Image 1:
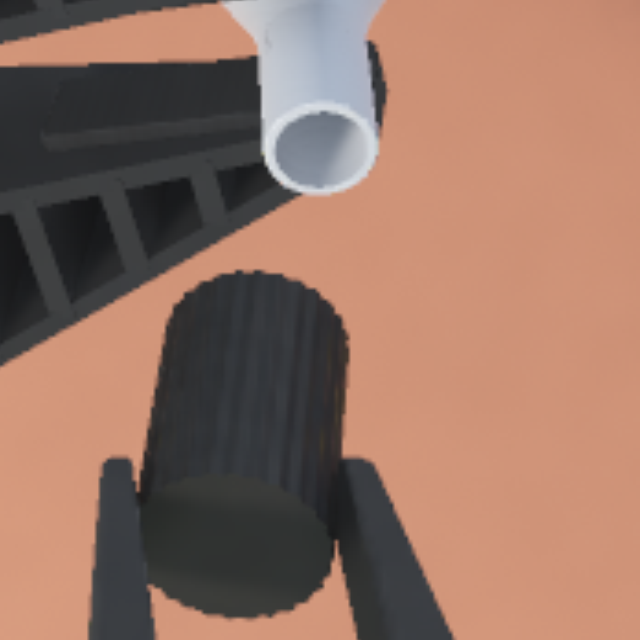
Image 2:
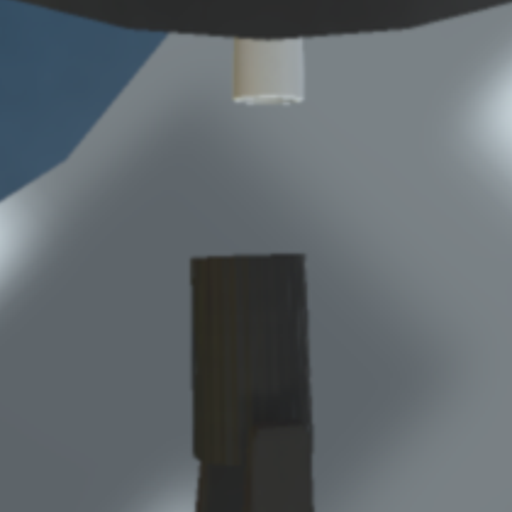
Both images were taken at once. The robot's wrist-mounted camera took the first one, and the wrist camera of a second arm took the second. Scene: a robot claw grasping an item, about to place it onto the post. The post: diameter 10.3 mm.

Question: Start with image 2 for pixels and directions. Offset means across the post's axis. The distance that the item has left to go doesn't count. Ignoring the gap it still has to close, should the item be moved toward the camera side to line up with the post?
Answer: No
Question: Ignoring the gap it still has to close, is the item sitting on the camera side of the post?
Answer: Yes
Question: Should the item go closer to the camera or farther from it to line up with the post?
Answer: Farther
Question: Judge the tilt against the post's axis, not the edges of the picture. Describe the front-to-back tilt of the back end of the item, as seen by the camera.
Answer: Leaning toward the camera
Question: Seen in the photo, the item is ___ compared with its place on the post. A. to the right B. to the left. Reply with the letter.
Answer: B
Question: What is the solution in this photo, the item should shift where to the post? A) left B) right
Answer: B
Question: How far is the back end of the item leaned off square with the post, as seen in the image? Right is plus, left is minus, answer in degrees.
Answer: 2°
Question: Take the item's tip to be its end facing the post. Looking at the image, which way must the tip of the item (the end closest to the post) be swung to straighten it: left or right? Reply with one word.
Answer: right
